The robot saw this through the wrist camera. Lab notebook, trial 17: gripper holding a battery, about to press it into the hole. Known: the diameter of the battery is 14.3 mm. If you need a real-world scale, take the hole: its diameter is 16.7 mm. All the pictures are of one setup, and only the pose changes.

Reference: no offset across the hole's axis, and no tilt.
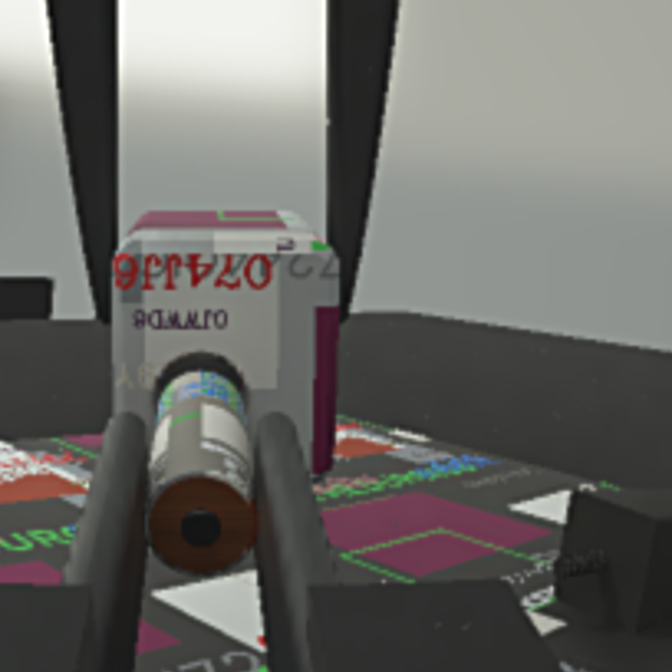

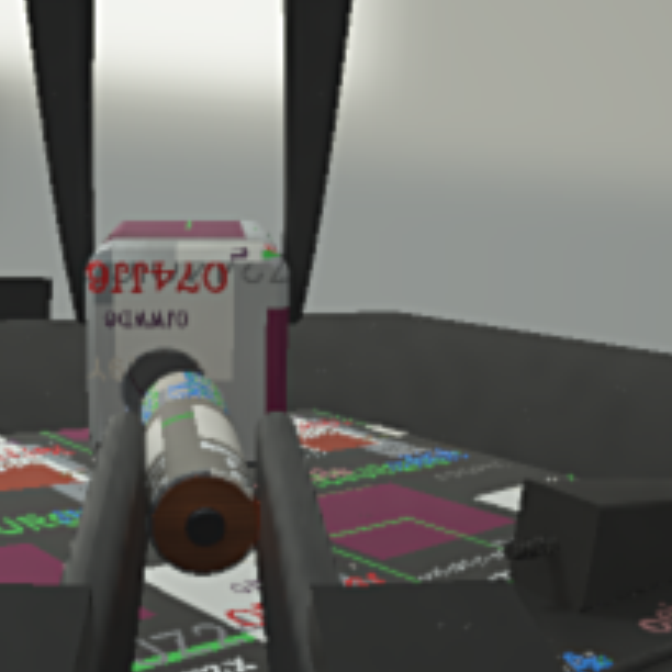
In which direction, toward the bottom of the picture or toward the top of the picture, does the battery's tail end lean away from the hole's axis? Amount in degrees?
0°
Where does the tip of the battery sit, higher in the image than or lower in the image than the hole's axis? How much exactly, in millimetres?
higher, 4 mm
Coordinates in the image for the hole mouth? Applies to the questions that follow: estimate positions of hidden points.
(165, 391)

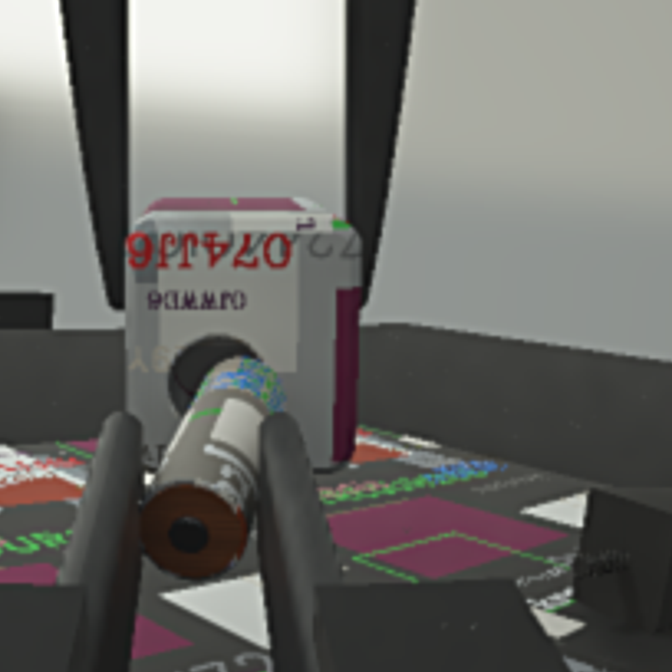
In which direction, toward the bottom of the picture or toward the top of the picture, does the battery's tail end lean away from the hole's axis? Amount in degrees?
down, 5°
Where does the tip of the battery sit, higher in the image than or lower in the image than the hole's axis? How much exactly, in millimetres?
lower, 2 mm
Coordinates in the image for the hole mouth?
(217, 385)

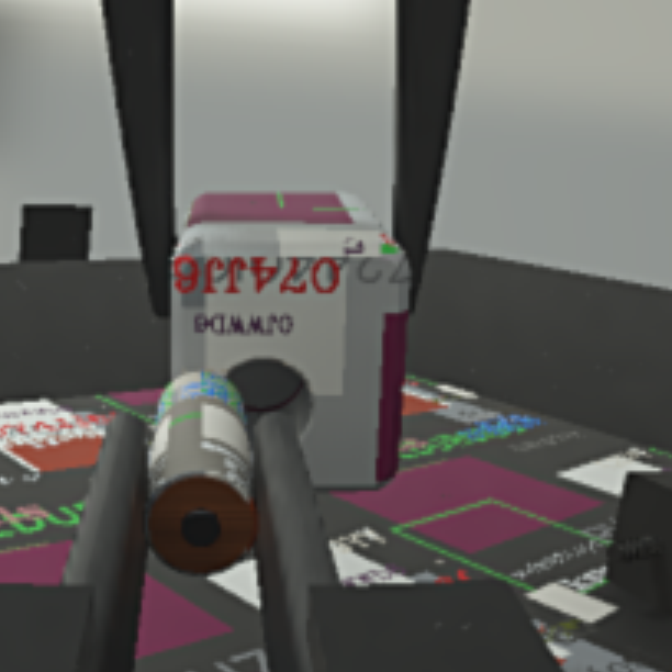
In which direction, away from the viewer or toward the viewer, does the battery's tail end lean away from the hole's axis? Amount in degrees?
toward, 4°
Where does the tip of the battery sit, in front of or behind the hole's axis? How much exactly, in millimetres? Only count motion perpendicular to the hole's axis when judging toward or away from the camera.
behind, 1 mm
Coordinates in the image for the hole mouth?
(263, 407)

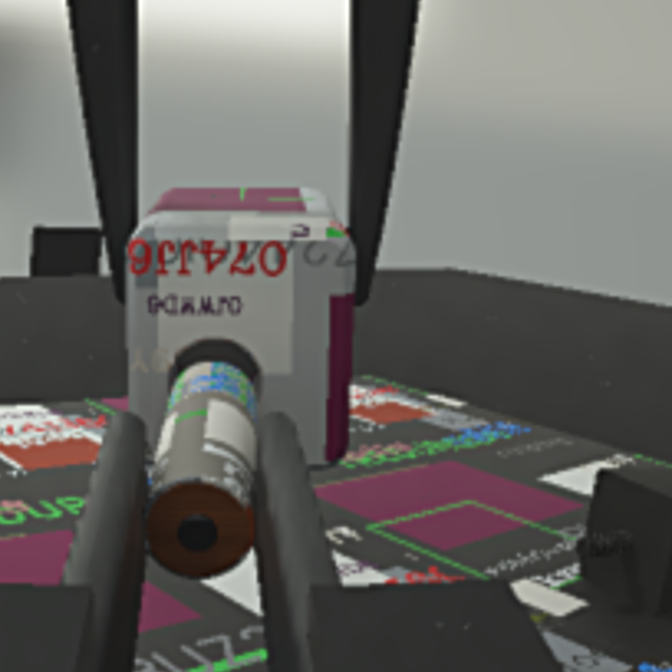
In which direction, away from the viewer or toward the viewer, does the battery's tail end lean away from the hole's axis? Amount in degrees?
0°
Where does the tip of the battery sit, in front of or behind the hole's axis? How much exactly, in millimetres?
0 mm
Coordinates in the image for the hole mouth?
(214, 386)

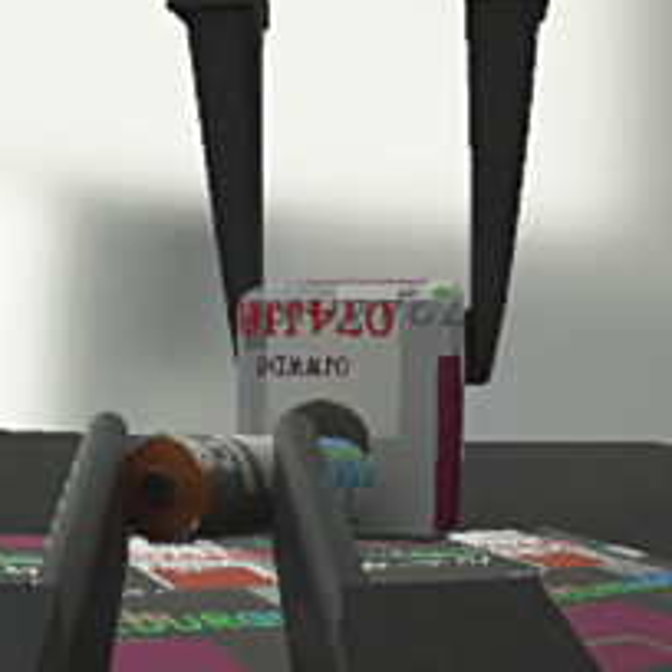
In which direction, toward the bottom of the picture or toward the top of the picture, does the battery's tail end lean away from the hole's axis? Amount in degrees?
up, 10°
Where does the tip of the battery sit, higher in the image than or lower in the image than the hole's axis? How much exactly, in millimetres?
lower, 4 mm
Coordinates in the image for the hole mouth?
(321, 449)

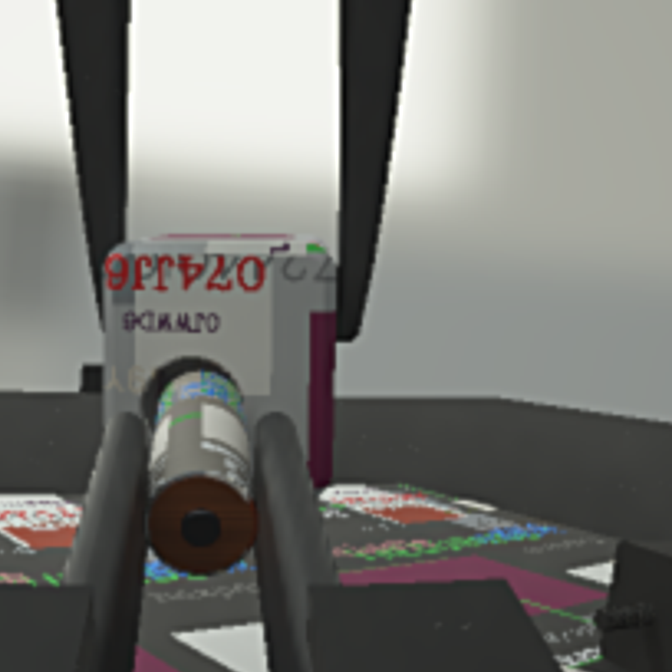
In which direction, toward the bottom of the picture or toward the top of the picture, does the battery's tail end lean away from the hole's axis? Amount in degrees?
down, 5°
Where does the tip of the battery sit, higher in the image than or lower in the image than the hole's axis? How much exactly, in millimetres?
lower, 1 mm
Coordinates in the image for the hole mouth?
(191, 407)

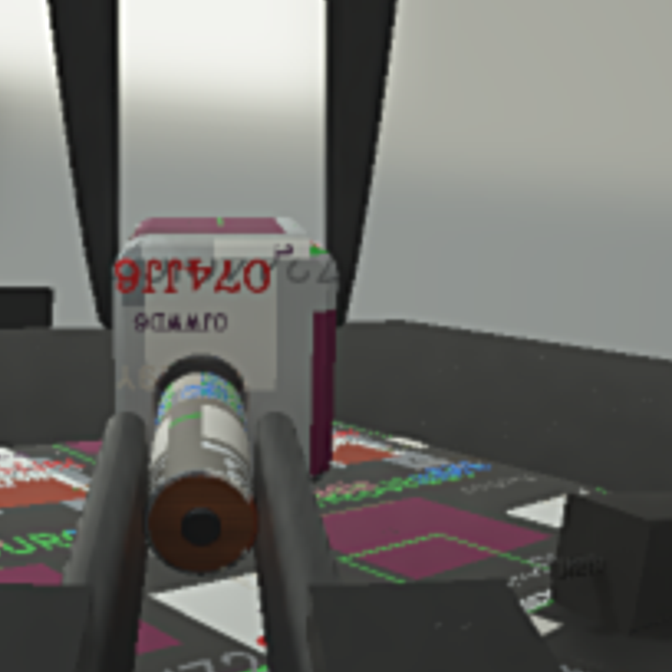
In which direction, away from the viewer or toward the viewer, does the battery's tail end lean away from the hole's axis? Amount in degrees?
0°
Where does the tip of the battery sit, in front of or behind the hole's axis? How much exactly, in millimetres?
in front, 1 mm
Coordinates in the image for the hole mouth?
(200, 402)
